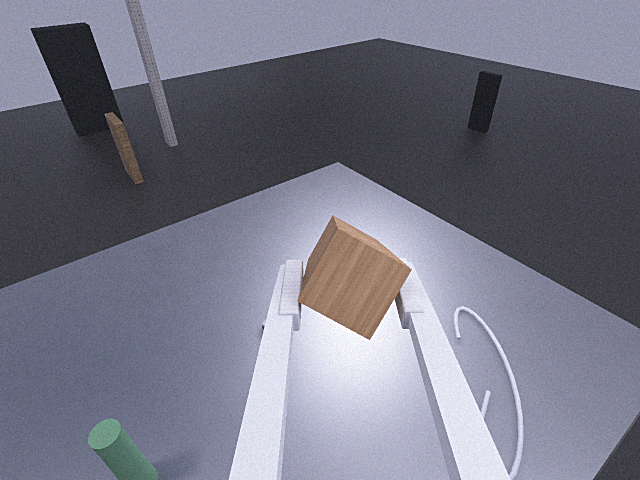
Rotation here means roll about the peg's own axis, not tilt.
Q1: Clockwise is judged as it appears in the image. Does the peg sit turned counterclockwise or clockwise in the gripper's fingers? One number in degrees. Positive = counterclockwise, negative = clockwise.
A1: -30

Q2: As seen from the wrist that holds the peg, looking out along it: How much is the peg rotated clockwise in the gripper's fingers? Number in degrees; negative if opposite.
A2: 30

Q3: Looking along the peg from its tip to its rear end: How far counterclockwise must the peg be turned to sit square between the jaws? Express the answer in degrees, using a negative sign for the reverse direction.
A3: -30

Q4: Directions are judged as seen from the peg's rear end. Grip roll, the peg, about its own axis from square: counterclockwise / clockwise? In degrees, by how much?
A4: Clockwise, 30°
